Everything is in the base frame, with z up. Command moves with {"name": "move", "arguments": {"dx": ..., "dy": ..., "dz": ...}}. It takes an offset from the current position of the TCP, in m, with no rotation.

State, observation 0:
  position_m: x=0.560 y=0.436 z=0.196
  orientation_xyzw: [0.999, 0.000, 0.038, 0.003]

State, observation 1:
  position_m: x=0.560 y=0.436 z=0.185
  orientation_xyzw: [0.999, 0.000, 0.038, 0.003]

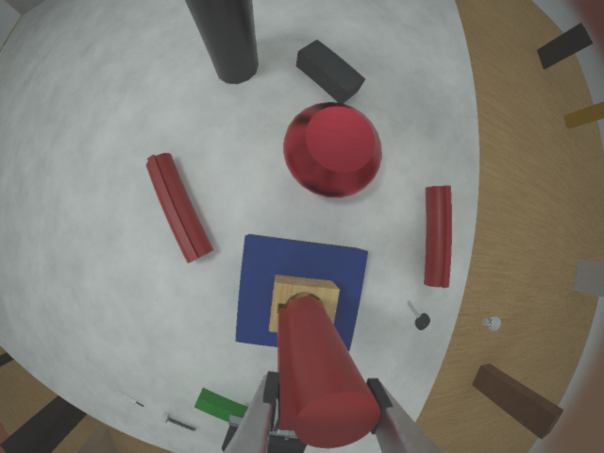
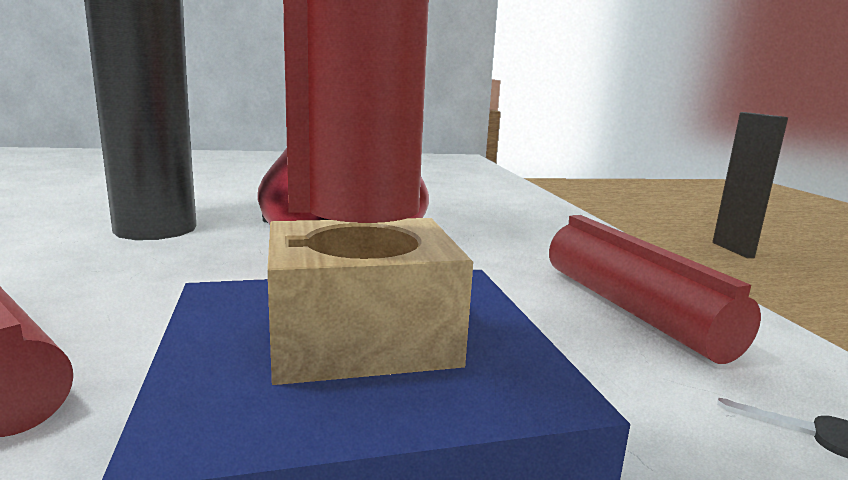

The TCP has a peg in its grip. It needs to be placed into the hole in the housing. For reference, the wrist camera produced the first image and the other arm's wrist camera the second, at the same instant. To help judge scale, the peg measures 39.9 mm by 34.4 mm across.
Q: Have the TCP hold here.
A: {"name": "move", "arguments": {"dx": 0.000, "dy": 0.000, "dz": 0.000}}
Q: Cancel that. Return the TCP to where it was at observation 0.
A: {"name": "move", "arguments": {"dx": 0.000, "dy": 0.000, "dz": 0.011}}
